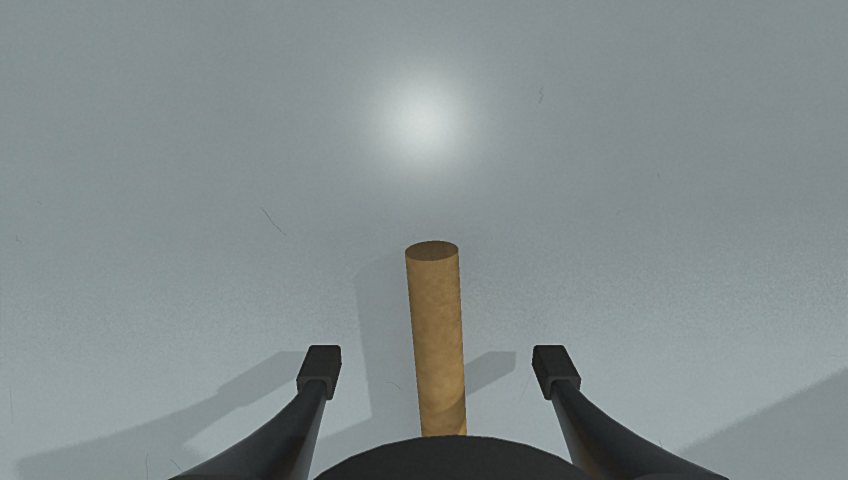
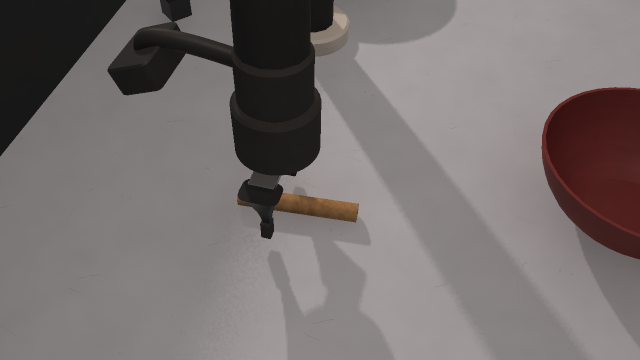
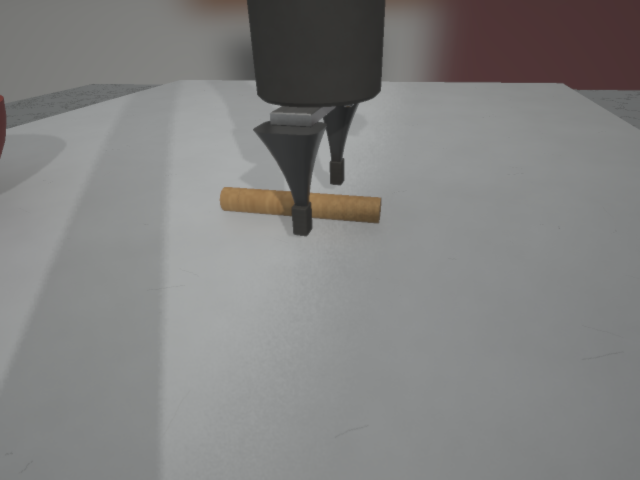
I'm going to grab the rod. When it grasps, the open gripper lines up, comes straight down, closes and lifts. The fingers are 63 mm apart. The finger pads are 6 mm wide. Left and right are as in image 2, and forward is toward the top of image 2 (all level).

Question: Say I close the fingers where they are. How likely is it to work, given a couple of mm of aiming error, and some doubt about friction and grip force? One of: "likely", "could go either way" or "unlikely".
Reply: could go either way
